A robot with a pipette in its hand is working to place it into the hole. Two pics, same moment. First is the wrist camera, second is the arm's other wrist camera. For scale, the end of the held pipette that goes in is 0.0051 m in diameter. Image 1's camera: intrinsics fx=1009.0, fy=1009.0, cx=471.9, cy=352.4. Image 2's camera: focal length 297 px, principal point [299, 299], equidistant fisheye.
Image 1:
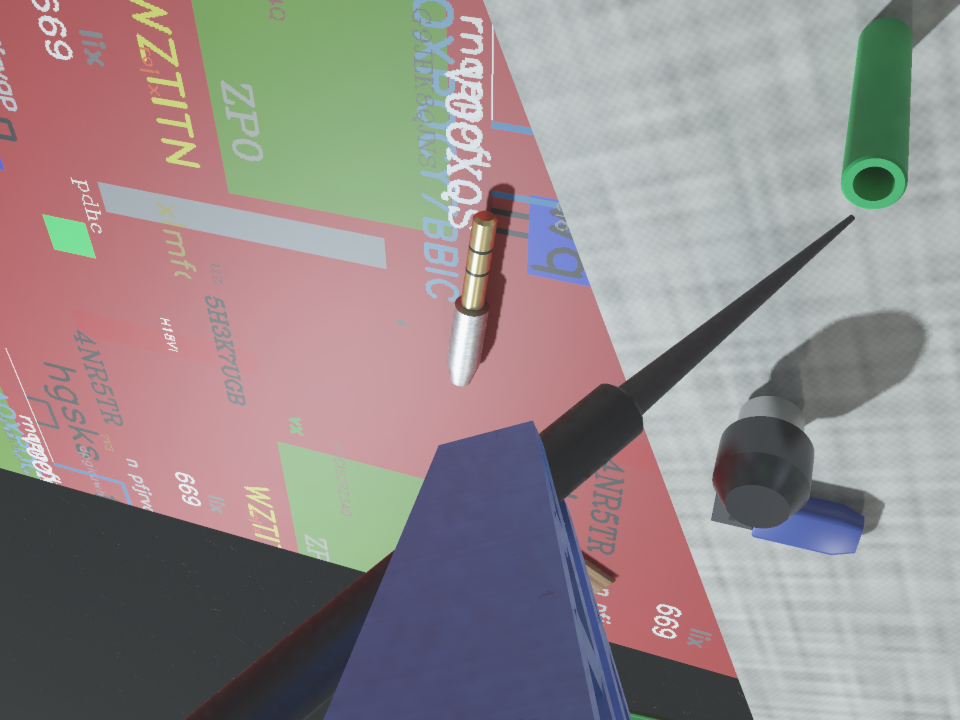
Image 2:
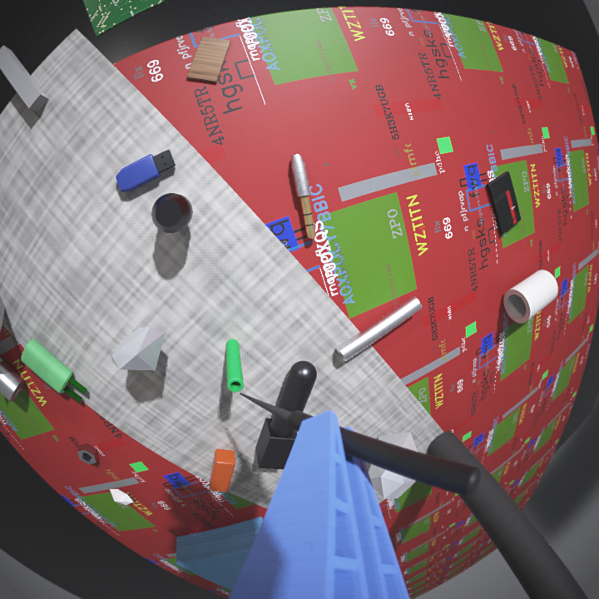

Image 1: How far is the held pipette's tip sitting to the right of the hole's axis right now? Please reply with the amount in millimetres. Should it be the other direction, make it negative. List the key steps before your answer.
Leading end at [852, 217], hole at [873, 183]
Gap along the axis ≈ 10.2 mm
Pushed straight in, it lands at [855, 183]
Its miss has a component of 18.1 px to the left
Scale that way ≈ 6.66 px/mm
Offset = 18.1 / 6.66 = 2.7 mm
Answer: -2.7
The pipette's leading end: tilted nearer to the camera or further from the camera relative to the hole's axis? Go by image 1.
Nearer
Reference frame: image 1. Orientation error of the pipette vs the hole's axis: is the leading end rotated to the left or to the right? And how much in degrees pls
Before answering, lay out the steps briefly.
Leading end at [852, 217]
50 mm back along its center line: [631, 400]
If it were straight, that would be at [828, 442]
The difference has a component of 205.9 px to the left
At about 8.1 px/mm, that's 205.9 / 8.1 = 25.4 mm
Its back end leans asin(25.4 / 50) = 31° that way, so its leading end points to the right
Answer: 31 degrees right
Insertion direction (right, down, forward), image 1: [0.32, -0.63, 0.71]
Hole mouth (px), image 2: [235, 385]
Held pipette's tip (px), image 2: [240, 393]
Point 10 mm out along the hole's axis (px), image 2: [236, 395]
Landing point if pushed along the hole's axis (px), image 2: [239, 383]
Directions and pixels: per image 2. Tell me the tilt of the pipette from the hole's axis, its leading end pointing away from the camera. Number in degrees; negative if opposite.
19
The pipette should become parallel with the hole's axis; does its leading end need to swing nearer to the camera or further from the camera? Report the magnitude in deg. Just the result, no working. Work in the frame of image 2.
19 degrees nearer
